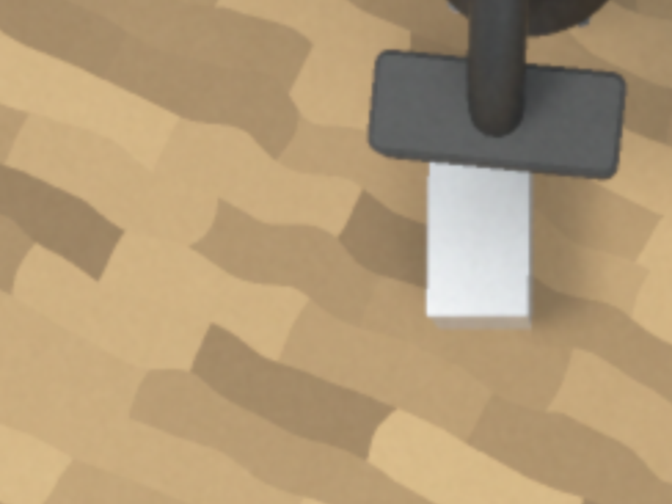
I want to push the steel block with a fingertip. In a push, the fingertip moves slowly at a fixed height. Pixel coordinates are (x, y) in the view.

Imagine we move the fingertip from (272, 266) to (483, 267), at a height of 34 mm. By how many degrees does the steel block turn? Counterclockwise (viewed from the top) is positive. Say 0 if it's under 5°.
27
